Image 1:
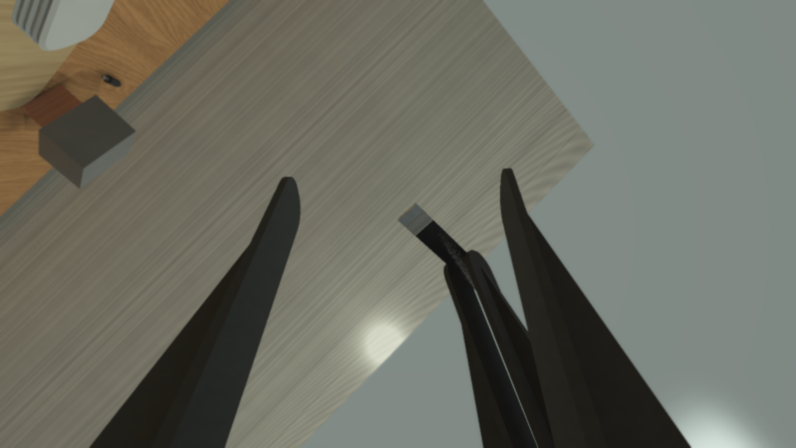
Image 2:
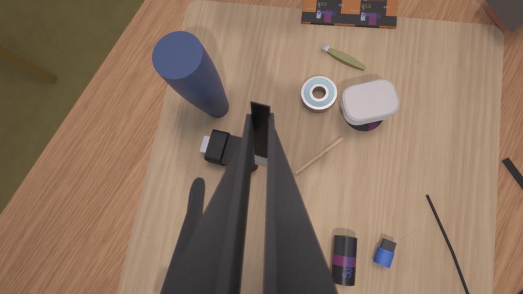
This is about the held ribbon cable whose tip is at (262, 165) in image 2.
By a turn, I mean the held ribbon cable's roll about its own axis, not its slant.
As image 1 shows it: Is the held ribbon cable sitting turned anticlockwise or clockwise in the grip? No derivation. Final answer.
anticlockwise
